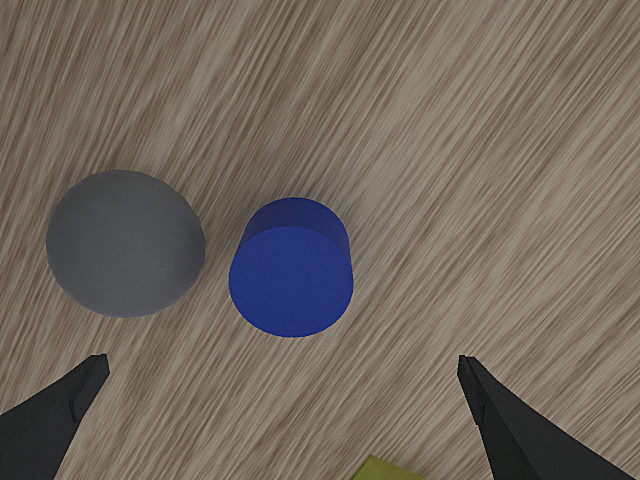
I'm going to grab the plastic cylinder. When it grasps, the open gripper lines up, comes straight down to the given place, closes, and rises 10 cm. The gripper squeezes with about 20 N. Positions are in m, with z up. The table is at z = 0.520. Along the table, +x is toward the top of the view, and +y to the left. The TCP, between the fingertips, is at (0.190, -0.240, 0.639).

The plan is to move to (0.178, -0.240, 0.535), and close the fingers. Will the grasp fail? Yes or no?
No

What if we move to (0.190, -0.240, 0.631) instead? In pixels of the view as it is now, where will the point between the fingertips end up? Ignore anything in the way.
(285, 345)

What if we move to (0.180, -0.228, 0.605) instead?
(254, 326)

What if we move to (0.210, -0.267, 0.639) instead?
(396, 294)

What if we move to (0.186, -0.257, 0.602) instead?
(344, 302)
